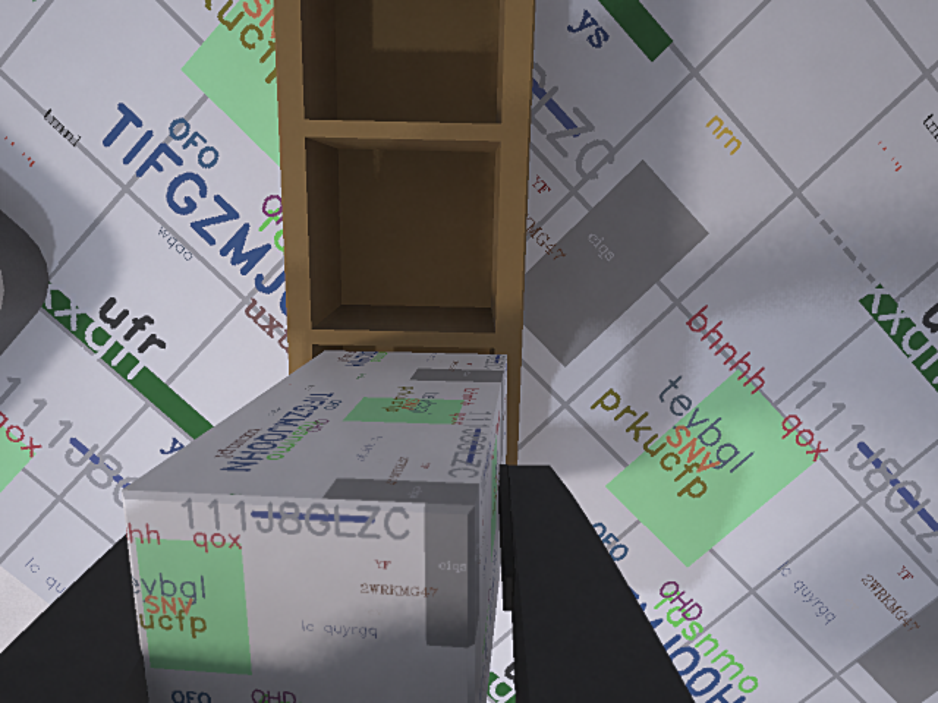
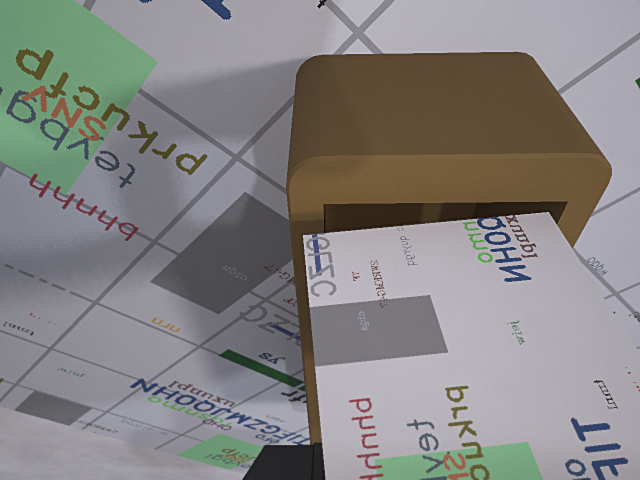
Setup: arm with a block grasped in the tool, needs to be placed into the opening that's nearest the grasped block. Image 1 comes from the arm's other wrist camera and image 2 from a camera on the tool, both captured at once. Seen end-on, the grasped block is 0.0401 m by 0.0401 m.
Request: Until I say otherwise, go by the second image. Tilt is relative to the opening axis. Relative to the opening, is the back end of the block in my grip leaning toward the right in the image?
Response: Yes
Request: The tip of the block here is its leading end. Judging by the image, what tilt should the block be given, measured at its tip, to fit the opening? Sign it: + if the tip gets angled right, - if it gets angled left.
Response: 5°
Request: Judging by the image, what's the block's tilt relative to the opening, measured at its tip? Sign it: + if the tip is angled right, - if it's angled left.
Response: -5°
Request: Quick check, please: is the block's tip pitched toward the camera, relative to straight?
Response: Yes
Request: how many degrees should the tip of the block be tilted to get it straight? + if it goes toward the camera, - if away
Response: -2°
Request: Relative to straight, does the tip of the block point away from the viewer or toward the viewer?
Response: toward
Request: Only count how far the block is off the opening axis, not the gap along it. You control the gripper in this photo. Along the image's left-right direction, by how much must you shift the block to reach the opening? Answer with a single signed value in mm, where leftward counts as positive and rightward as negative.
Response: -3.3 mm
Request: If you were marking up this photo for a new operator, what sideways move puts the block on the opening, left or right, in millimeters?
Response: Right, 3.3 mm
